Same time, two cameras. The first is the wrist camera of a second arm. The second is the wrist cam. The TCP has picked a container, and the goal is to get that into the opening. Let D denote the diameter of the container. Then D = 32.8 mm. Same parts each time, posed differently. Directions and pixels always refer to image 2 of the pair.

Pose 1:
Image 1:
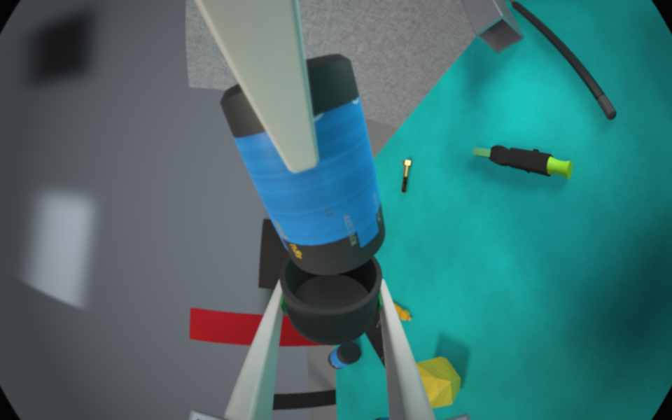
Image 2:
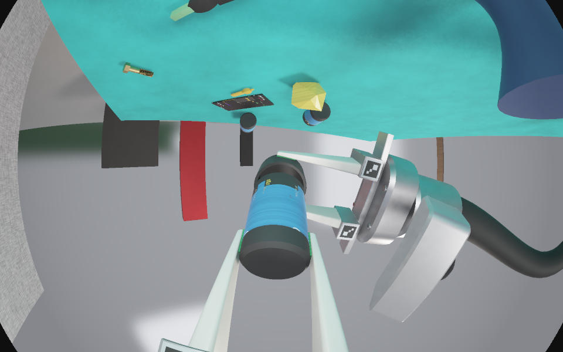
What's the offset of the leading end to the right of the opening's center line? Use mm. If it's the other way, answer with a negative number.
0
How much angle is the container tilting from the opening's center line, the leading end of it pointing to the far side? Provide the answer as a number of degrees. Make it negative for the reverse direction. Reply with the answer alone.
-14.5
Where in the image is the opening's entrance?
(280, 187)
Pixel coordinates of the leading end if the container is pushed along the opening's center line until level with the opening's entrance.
(279, 184)

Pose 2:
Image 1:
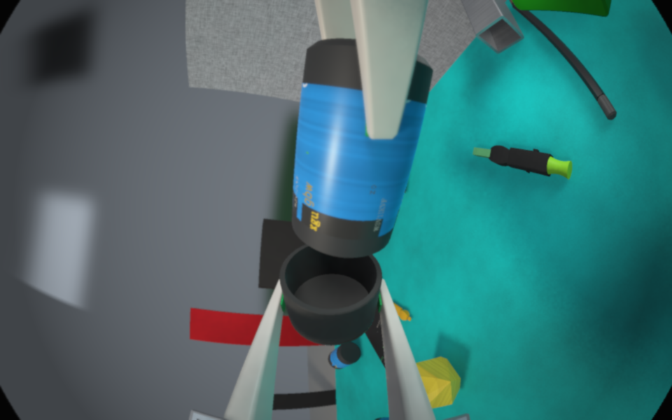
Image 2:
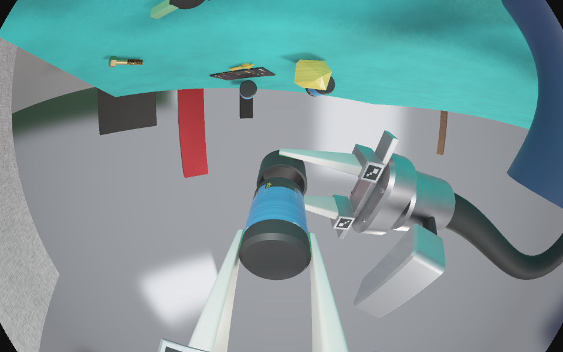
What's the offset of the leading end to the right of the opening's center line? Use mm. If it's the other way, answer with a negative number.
-2
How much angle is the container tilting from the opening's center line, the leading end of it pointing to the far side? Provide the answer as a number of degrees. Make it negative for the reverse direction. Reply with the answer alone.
7.8
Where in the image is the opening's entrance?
(281, 186)
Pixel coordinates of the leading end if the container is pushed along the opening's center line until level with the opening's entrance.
(279, 182)

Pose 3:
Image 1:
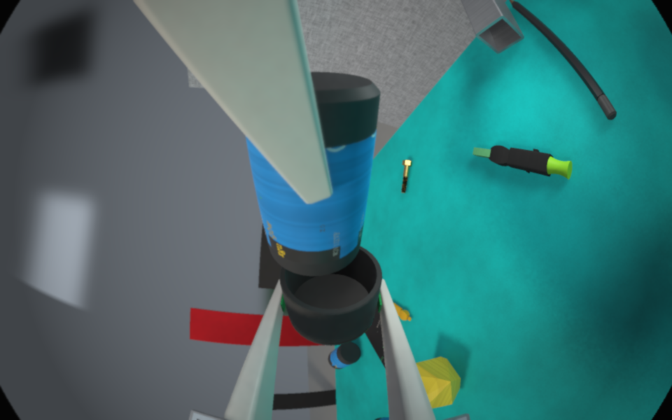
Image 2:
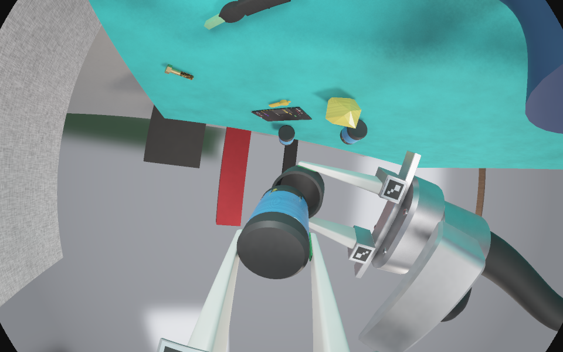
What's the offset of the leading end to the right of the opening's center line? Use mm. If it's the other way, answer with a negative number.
-6
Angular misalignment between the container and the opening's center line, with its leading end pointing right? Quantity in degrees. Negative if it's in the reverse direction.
-8.6
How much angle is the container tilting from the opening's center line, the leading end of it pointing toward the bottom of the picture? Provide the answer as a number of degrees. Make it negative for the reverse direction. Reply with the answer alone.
-0.5
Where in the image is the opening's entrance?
(296, 197)
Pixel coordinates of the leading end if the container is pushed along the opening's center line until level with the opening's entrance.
(287, 201)

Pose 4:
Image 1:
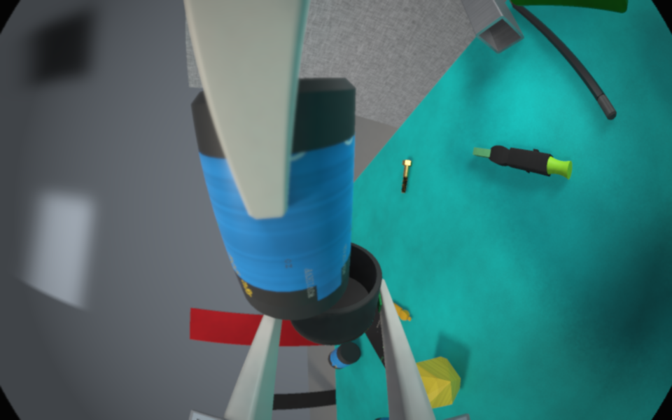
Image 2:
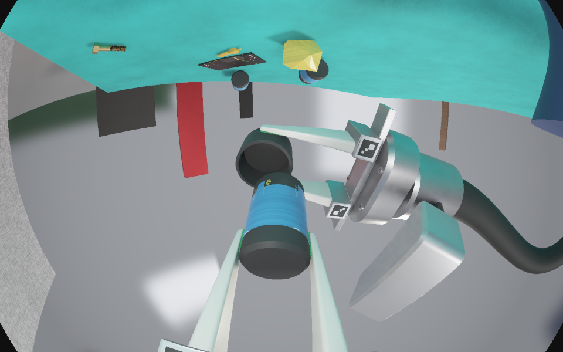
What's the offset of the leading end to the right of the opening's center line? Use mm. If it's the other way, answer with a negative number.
12
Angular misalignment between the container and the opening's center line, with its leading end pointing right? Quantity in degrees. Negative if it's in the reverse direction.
0.0
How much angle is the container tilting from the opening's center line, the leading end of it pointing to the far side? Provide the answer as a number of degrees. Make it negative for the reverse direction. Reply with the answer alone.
0.0
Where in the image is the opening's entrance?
(263, 166)
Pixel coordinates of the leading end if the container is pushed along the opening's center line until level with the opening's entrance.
(279, 183)

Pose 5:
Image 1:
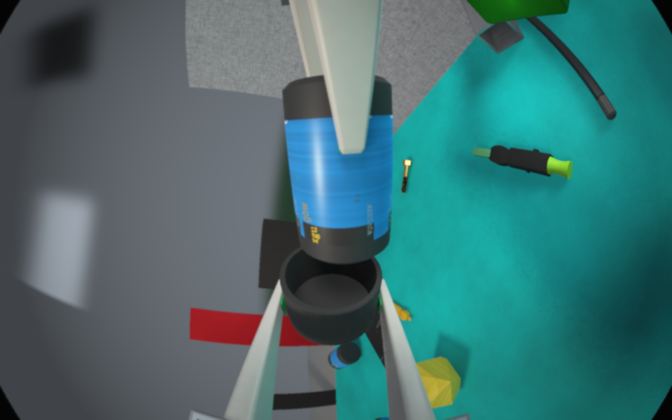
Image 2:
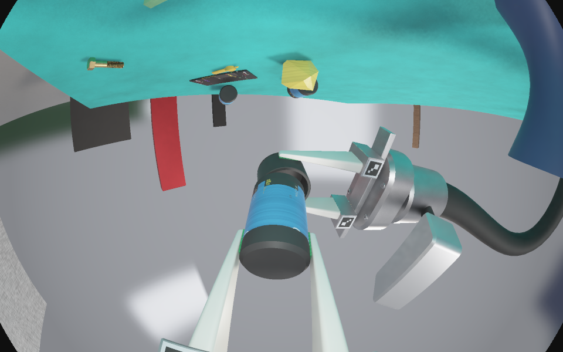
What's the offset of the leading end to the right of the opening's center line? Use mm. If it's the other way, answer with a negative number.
-4
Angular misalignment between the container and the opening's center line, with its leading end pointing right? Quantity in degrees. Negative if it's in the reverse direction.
8.4
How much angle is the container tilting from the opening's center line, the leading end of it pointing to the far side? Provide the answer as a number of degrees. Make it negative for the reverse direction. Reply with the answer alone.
-0.2
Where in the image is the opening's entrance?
(284, 190)
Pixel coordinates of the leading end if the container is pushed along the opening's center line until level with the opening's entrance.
(277, 183)

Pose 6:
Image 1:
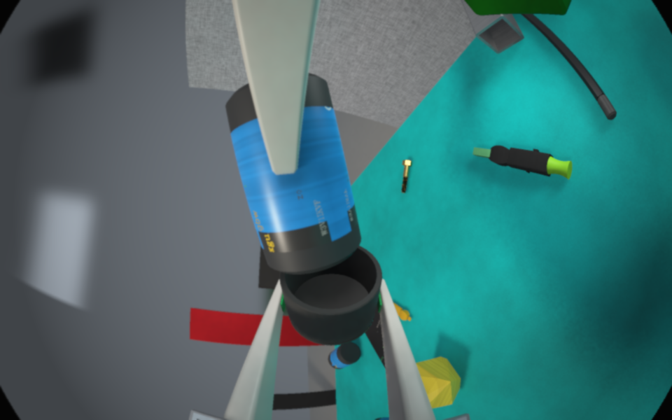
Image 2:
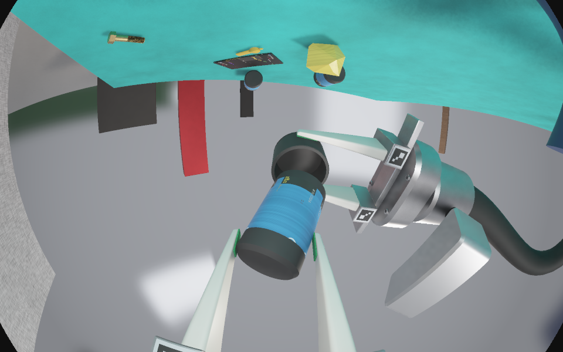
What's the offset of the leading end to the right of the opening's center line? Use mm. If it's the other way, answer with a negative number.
-1
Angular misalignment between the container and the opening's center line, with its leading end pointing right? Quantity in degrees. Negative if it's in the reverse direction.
20.9
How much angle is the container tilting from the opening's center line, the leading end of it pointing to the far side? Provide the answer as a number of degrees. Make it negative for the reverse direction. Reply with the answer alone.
-6.2
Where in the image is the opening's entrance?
(300, 172)
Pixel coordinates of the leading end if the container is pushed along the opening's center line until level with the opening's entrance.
(300, 179)
